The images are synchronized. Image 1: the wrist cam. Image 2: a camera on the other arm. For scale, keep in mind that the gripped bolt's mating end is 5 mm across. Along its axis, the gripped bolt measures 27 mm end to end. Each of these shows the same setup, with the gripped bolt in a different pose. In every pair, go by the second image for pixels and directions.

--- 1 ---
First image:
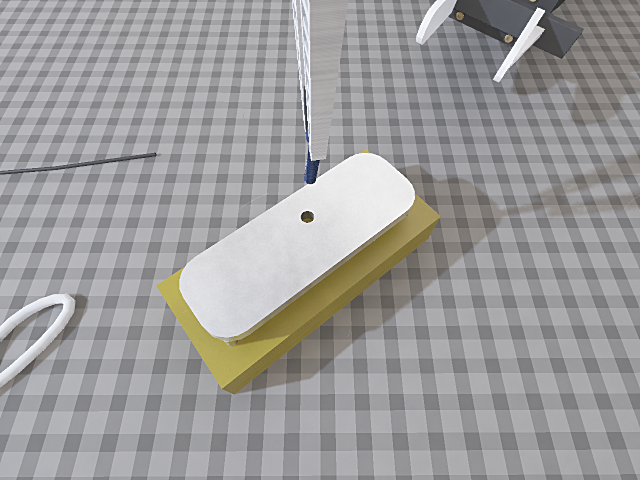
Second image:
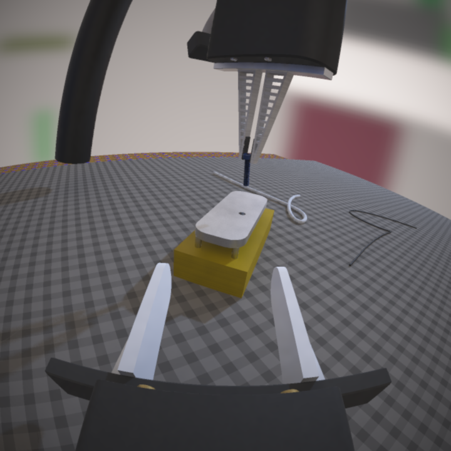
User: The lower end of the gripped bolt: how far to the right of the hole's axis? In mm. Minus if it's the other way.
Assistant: -1
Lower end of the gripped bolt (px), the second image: (246, 185)

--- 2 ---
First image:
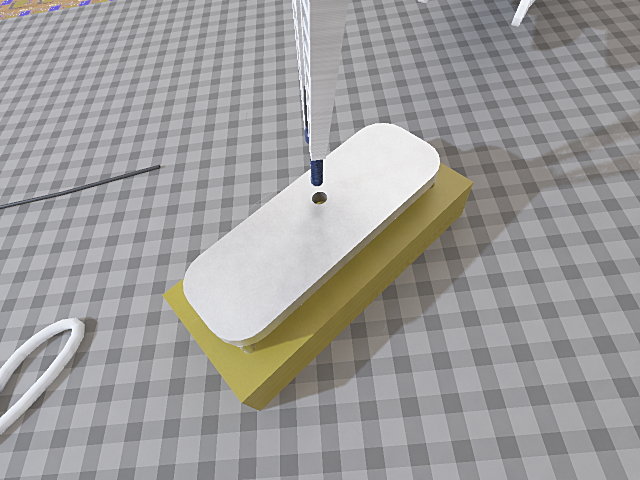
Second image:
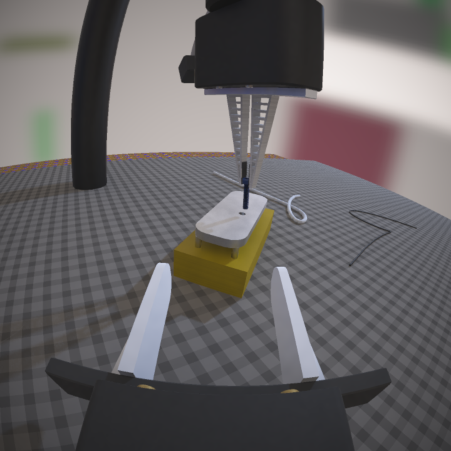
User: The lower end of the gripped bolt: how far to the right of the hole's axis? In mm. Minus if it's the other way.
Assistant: 2
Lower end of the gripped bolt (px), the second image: (245, 208)

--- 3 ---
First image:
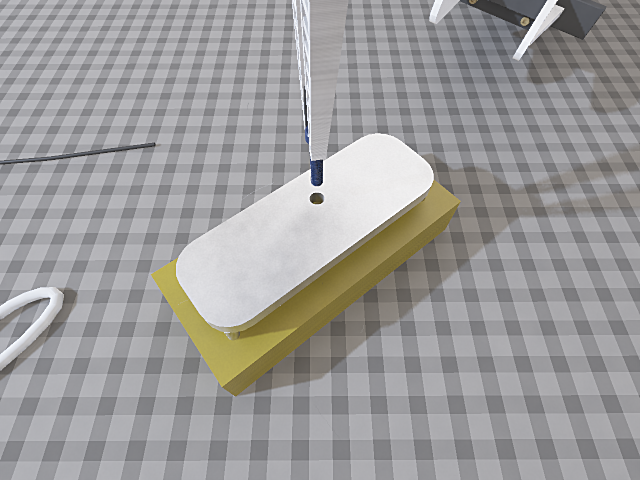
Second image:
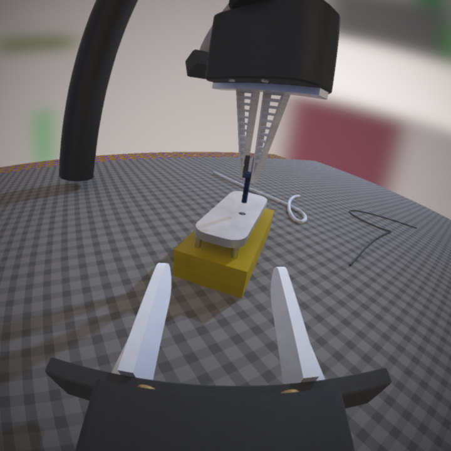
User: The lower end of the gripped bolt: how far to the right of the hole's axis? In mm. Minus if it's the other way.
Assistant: 0
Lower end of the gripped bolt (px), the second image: (244, 202)

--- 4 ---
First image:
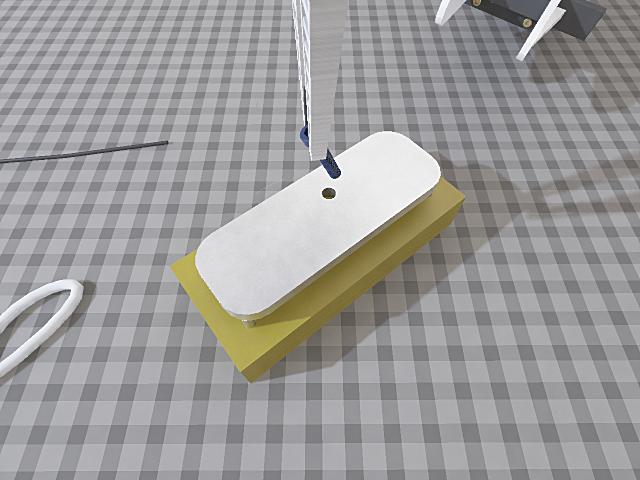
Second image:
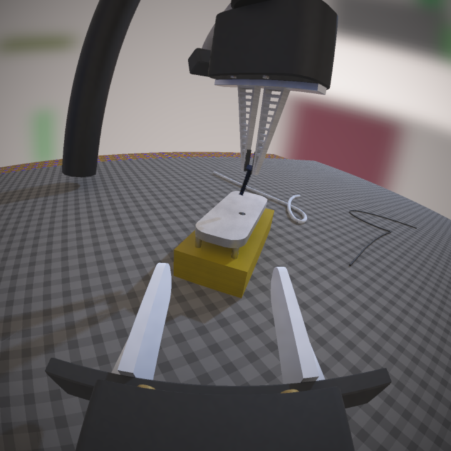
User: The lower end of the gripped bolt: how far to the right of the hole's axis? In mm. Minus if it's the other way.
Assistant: -4
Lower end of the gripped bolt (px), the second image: (240, 195)
